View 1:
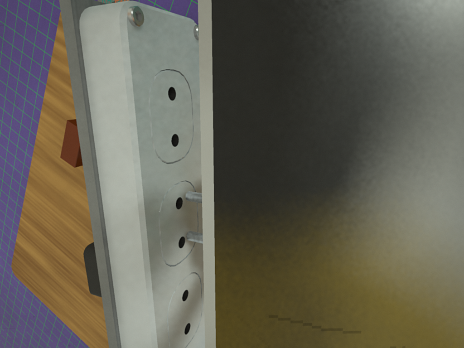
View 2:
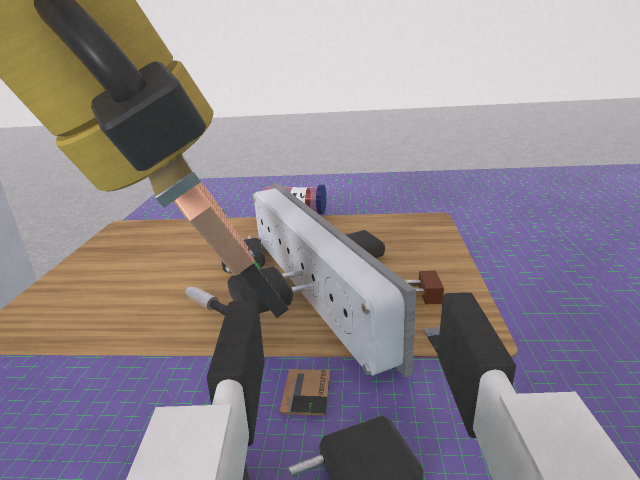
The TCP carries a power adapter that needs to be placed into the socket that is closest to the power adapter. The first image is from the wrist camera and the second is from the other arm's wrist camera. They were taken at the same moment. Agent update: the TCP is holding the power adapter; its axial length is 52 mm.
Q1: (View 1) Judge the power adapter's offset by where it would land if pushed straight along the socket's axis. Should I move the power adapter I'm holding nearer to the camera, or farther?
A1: I should move it nearer.
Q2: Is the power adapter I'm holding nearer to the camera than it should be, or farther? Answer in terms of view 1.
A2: It's farther than it should be.
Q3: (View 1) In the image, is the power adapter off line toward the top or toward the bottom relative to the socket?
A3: Toward the top
